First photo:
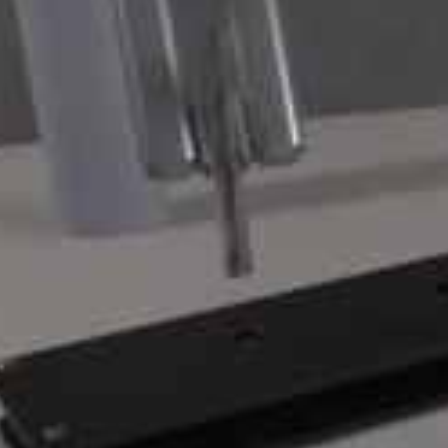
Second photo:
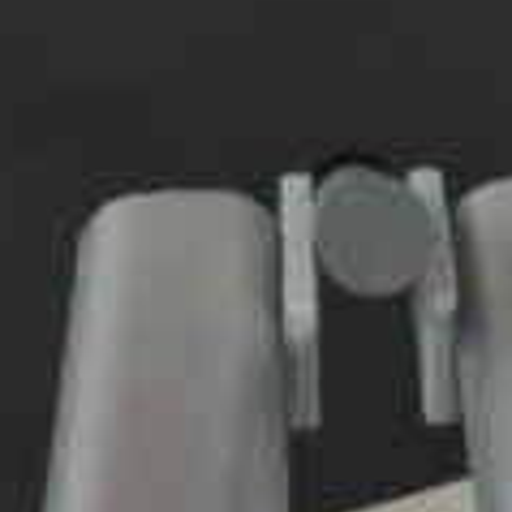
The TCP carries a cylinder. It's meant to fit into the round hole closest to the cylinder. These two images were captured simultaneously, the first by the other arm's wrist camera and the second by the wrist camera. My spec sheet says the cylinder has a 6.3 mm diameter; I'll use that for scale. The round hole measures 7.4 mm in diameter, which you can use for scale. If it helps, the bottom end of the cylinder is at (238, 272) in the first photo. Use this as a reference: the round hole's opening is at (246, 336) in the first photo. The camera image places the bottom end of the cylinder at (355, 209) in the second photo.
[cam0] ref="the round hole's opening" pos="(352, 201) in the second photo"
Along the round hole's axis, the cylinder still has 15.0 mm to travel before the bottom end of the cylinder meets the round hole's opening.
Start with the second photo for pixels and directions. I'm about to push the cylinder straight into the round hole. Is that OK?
Yes. It's lined up and straight, so guide it straight in.
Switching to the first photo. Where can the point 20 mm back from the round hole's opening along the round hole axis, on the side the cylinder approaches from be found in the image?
(236, 251)
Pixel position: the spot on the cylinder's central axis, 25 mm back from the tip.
(225, 158)
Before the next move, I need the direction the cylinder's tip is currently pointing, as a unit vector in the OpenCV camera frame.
[0.10, 0.86, 0.49]
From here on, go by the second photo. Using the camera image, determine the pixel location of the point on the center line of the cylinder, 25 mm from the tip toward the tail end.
(363, 219)
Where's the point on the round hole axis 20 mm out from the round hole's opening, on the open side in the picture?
(356, 207)
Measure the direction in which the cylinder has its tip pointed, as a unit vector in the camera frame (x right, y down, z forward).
[-0.04, 0.17, 0.98]
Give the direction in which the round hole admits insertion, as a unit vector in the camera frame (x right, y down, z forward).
[-0.03, 0.17, 0.98]
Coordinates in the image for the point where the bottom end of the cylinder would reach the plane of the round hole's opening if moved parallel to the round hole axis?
(352, 204)
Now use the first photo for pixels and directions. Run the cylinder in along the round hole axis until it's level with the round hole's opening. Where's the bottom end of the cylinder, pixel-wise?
(246, 336)
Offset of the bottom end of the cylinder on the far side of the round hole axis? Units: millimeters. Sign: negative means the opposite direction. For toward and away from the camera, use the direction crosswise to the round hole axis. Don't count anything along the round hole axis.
0.3
